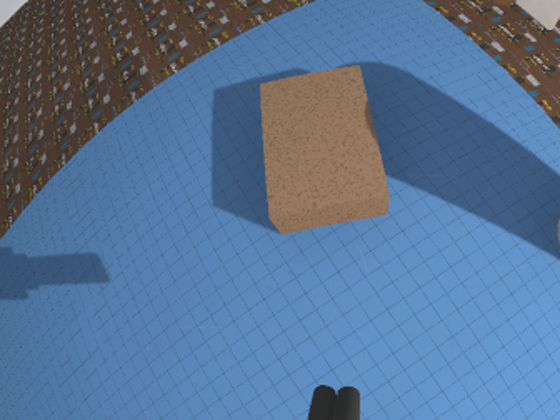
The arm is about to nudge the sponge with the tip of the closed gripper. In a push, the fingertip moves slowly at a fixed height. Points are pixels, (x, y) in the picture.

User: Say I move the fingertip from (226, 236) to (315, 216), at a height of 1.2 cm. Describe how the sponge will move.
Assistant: It slides, and turns counterclockwise by about 20° (seen from above).
